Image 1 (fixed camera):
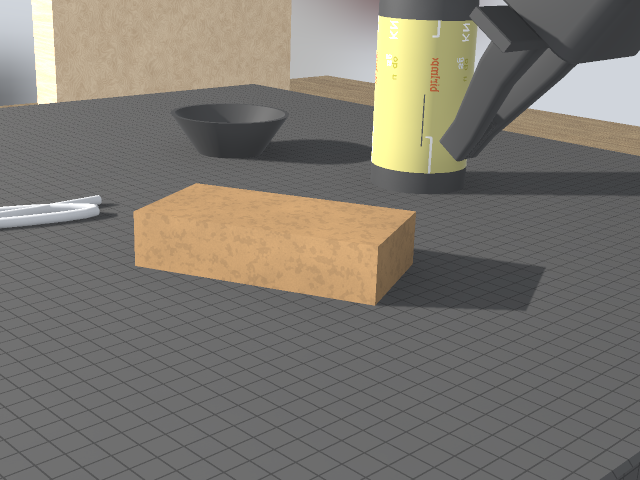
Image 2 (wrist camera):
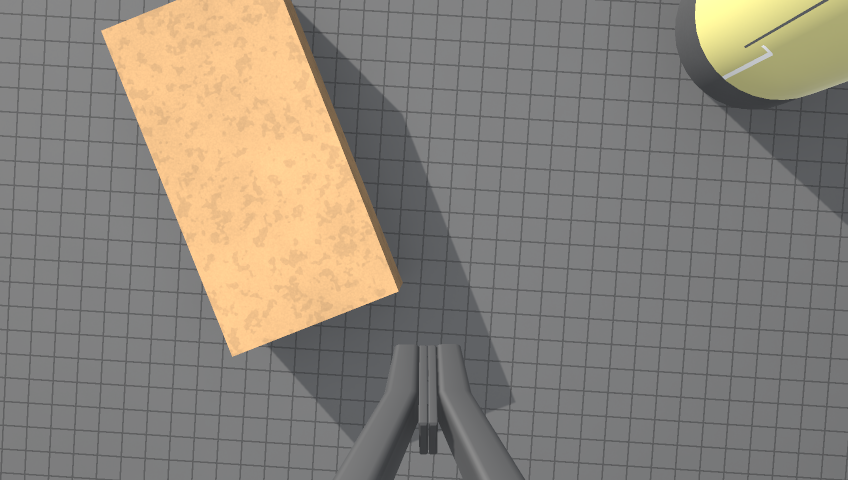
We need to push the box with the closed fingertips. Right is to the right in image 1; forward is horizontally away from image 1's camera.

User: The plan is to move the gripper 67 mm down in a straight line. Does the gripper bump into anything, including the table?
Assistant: Yes.
